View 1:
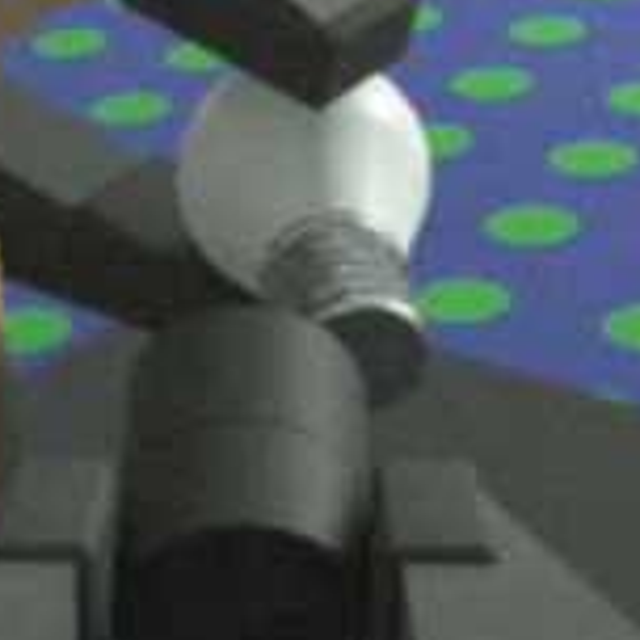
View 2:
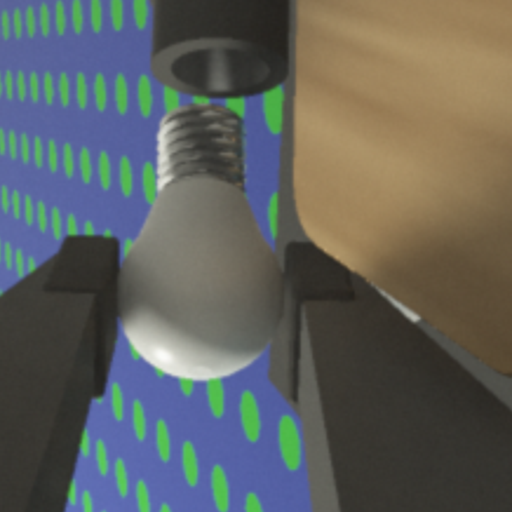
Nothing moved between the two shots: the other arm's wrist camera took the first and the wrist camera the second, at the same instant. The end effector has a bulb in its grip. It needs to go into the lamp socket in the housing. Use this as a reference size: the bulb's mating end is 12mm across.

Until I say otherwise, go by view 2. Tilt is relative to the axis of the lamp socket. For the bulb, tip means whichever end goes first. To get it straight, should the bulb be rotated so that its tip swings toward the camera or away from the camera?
Toward the camera

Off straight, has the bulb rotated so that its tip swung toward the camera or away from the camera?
Away from the camera

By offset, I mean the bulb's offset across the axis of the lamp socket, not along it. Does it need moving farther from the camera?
No.

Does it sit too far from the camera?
Yes.

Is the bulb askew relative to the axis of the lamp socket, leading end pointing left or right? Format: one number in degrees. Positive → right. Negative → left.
-1.2

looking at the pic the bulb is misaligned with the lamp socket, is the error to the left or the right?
to the left
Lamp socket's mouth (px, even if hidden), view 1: (244, 400)
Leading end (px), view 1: (358, 362)
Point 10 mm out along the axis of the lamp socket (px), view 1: (246, 320)
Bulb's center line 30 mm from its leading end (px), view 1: (293, 145)
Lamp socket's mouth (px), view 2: (219, 70)
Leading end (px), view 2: (202, 124)
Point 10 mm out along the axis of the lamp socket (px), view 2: (217, 140)
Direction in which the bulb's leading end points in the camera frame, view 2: [0.01, -0.85, 0.53]
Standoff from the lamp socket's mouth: 4.2 mm
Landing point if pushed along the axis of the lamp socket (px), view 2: (203, 96)
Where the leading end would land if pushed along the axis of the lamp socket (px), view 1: (359, 397)

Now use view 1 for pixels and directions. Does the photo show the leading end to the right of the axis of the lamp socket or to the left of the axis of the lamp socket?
Right

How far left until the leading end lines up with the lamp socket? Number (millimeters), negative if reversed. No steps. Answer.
8.8
